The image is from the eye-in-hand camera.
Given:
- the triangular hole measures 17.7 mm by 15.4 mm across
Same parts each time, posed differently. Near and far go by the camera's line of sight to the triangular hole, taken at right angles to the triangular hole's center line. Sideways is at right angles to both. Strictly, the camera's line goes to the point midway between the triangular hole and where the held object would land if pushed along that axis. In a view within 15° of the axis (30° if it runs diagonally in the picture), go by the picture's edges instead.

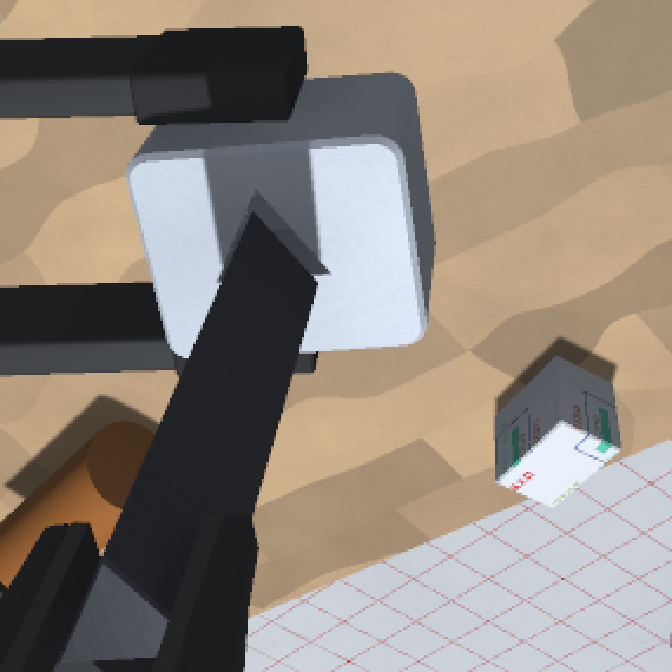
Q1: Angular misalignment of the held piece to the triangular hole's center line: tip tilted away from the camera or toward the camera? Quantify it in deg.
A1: 0.0 deg

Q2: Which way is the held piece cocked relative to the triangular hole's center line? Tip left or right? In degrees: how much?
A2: 0.0 deg
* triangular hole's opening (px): [267, 249]
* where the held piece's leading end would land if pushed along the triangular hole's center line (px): [267, 249]

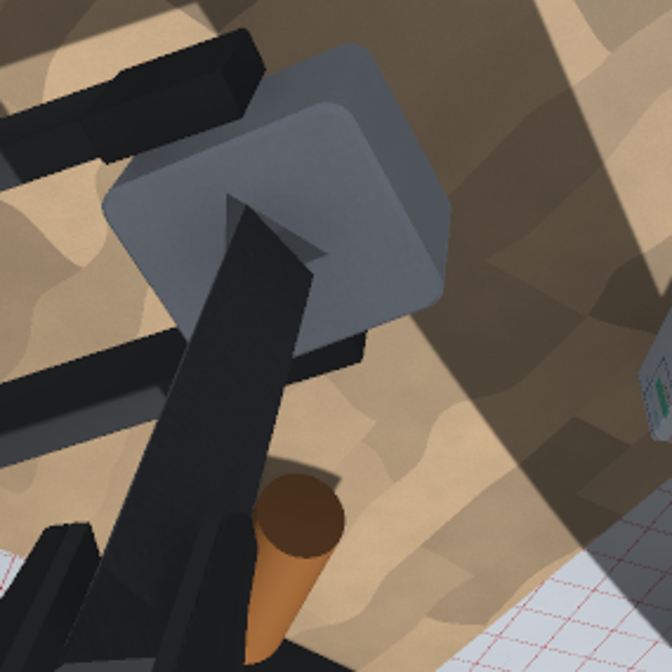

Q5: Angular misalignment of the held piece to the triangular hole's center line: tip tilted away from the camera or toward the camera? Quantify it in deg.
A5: 1.3 deg toward

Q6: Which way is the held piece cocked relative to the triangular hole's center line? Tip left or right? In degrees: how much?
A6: 1.6 deg left
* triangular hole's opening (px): [259, 248]
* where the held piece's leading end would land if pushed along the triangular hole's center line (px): [259, 249]

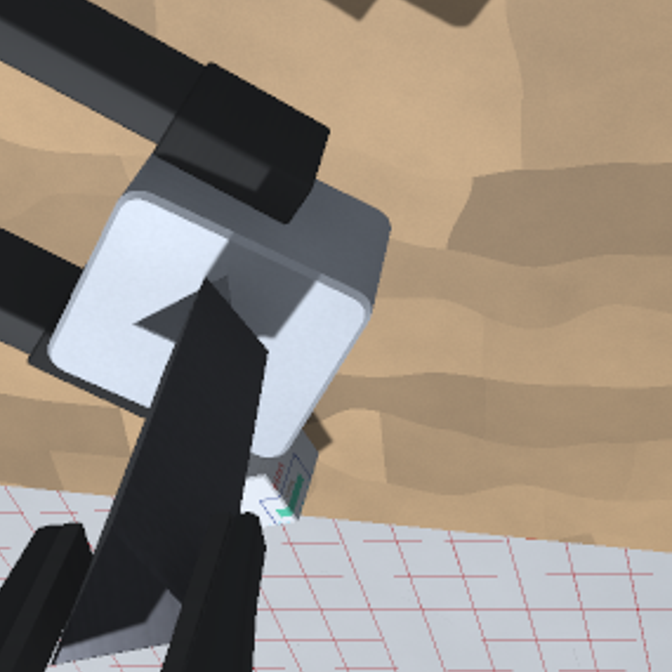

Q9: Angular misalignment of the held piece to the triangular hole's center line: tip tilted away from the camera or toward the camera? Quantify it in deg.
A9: 16.2 deg away

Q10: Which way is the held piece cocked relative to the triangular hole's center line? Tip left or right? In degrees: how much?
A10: 2.9 deg left
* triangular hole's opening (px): [199, 324]
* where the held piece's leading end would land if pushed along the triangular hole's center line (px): [217, 322]

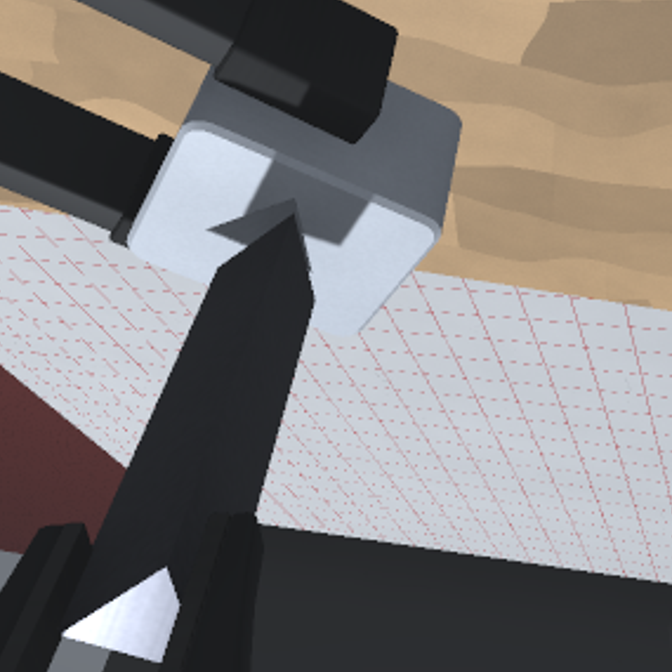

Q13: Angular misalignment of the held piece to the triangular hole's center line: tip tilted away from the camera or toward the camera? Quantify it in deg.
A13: 19.7 deg away
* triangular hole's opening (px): [270, 234]
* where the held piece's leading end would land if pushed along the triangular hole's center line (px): [285, 231]

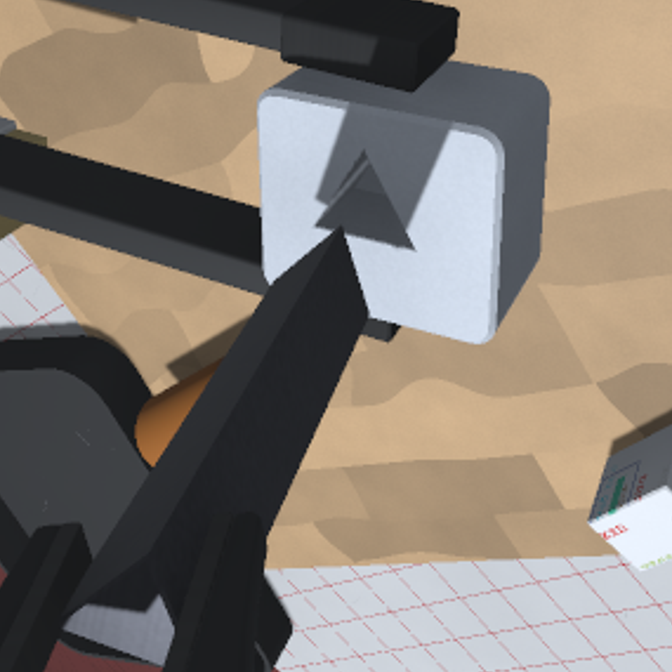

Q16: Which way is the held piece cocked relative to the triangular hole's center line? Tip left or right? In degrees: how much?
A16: 8.7 deg left
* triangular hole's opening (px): [363, 209]
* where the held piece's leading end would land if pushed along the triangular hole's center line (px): [359, 239]

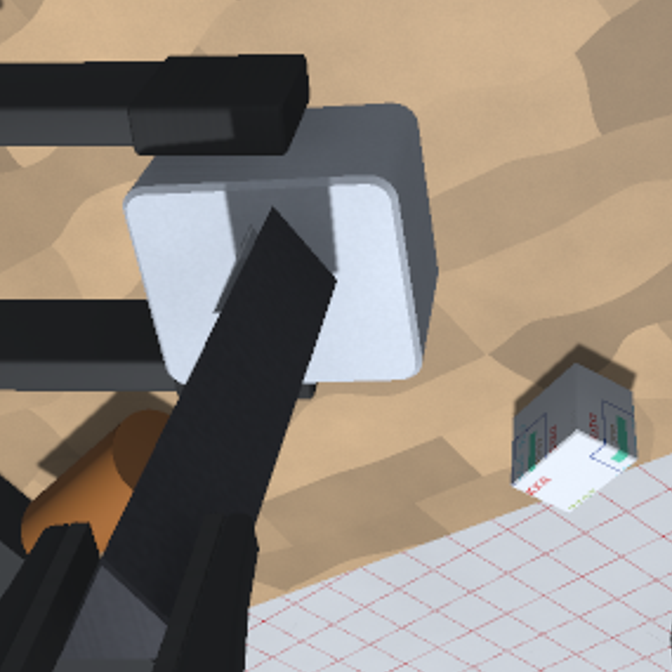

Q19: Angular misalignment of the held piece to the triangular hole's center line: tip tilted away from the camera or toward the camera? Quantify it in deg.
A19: 0.6 deg away

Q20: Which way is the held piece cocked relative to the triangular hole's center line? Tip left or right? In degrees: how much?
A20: 0.3 deg right
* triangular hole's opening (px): [262, 283]
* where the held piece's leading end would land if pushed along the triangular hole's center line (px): [283, 253]

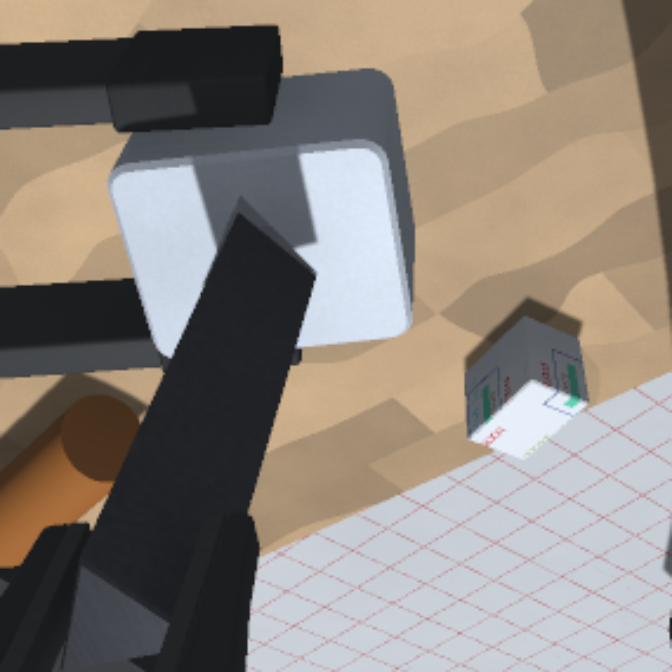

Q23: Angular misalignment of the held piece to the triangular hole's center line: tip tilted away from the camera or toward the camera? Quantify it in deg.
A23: 2.4 deg away

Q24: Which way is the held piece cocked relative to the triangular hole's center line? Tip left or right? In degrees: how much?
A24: 4.3 deg right
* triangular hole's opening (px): [253, 252]
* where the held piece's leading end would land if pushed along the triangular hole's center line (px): [262, 246]
